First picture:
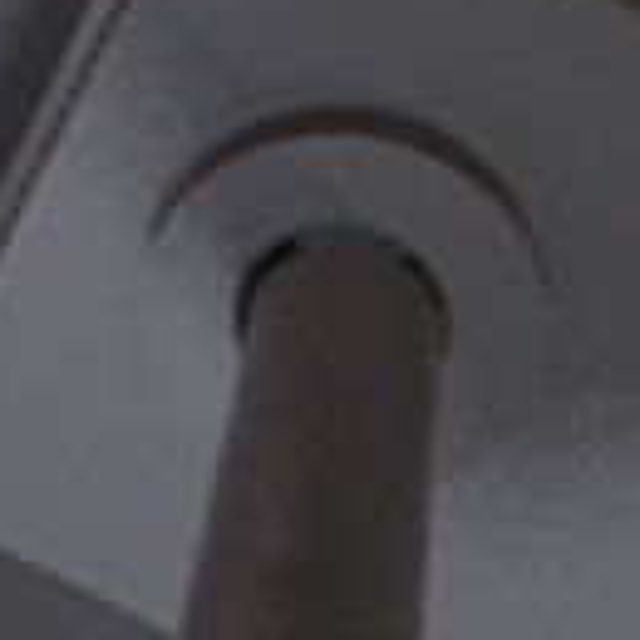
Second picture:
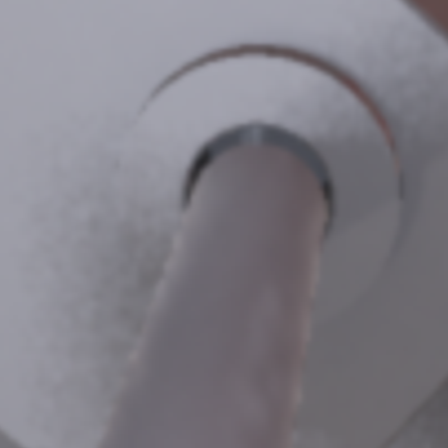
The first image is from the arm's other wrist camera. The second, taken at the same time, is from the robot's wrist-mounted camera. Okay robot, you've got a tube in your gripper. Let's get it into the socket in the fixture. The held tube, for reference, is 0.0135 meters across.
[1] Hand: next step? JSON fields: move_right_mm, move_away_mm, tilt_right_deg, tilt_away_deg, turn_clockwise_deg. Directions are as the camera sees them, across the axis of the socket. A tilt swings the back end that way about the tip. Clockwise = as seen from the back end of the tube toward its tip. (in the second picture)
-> {"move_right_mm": -0.3, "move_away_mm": -0.4, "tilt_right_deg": 0, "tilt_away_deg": 0, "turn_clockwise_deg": 0}
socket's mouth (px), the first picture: [340, 323]
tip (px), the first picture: [344, 334]
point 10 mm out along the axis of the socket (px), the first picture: [330, 388]
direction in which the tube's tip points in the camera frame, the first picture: [0.20, -0.32, 0.93]
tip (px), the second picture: [258, 210]
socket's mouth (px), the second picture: [258, 199]
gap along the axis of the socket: 2 mm
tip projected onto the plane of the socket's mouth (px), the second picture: [260, 204]
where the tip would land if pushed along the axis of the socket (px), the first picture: [346, 320]
